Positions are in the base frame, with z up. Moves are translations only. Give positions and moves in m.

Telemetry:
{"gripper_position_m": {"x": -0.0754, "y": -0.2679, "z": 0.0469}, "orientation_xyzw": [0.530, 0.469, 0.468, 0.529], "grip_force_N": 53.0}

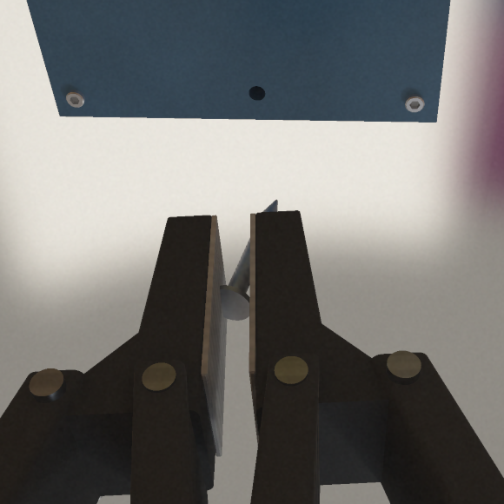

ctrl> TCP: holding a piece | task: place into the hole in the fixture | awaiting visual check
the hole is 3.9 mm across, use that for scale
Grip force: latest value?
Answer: 53.0 N
